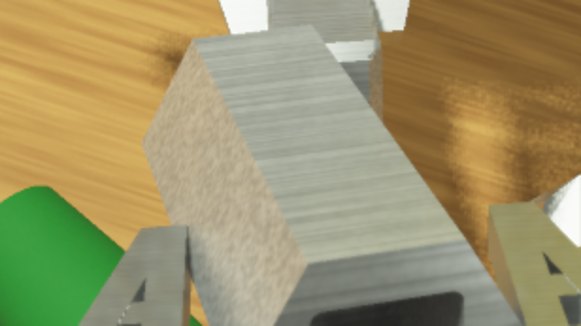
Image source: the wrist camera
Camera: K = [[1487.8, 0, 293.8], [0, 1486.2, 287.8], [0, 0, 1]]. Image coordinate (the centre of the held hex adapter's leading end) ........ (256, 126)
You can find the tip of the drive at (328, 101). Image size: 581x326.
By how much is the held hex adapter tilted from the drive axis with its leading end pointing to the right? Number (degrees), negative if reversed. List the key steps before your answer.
Leading end at (256, 126)
30 mm back along its center line: (326, 256)
If it were straight, that would be at (261, 263)
The difference has a component of 65.8 px to the right
At about 10.67 px/mm, that's 65.8 / 10.67 = 6.2 mm
Its rear end leans asin(6.2 / 30) = 12° that way, so its leading end points to the left
So: -12
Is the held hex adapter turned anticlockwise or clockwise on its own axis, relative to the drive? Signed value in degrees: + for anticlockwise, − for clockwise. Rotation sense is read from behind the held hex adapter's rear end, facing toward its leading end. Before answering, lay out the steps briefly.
Across its leading end, its midline runs from (147, 141) to (362, 112)
Matched to the drive, that would run from (148, 143) to (362, 109)
So it's rolled about 1° clockwise
So: -1
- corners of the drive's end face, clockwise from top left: (279, 61), (373, 55), (375, 140), (284, 146)
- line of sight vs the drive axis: 24 degrees
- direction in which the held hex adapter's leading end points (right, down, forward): [-0.24, -0.50, 0.83]
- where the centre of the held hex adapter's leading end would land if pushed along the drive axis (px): (256, 106)
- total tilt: 12 degrees
